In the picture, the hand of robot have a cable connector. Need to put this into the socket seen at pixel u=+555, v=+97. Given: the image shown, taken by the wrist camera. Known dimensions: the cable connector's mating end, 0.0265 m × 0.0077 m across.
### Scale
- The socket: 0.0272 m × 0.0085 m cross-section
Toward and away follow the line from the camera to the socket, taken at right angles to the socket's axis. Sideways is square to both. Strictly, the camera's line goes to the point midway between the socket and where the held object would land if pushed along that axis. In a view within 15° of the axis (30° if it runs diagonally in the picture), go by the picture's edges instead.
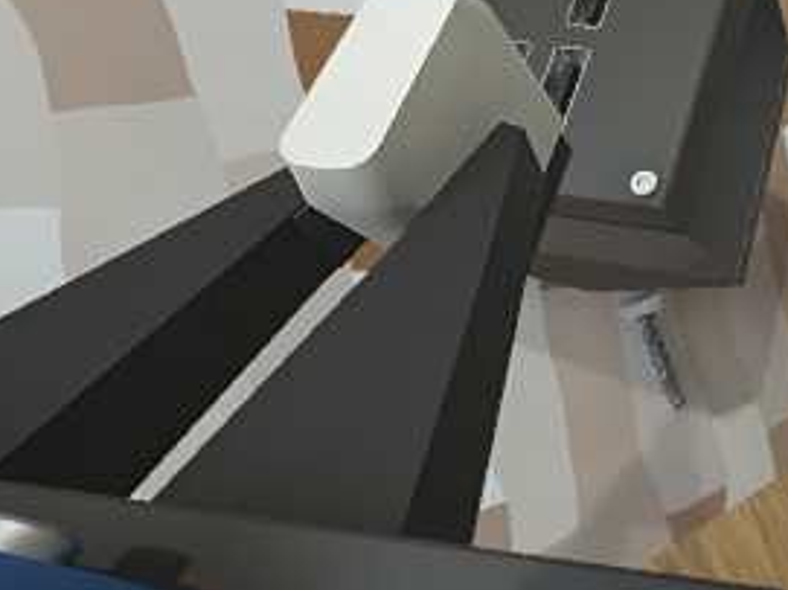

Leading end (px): (526, 213)
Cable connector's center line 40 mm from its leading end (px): (386, 76)
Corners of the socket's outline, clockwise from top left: (557, 46), (589, 50), (553, 151), (518, 147)
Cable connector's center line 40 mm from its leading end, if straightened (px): (335, 103)
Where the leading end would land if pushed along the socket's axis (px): (603, 256)

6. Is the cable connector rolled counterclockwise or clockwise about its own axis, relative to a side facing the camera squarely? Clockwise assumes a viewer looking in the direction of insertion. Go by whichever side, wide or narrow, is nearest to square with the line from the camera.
Counterclockwise

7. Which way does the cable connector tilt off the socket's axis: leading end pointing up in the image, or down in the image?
Down

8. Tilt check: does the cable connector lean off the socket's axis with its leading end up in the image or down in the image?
Down

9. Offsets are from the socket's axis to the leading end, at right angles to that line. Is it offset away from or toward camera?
Toward

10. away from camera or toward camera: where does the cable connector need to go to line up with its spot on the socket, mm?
away from camera, 37.4 mm

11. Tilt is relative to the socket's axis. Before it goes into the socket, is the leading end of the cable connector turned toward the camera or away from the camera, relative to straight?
away

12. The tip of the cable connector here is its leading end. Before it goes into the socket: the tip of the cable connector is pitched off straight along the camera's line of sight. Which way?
Away from the lens

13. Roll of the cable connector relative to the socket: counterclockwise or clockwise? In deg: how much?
Counterclockwise, 2.6 deg
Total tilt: 8.3 deg
